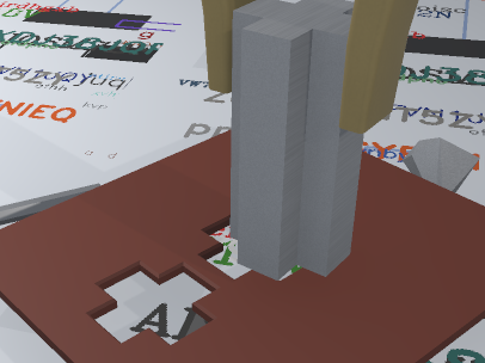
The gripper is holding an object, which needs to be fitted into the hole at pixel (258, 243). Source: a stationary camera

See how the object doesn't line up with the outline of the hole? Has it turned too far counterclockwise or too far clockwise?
counterclockwise

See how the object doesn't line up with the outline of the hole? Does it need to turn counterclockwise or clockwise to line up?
clockwise

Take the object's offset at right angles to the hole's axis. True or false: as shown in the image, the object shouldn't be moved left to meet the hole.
False

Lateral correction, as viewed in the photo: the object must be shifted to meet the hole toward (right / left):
Left

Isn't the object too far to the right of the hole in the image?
Yes

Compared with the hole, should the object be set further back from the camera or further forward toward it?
Further back

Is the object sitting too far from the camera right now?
No
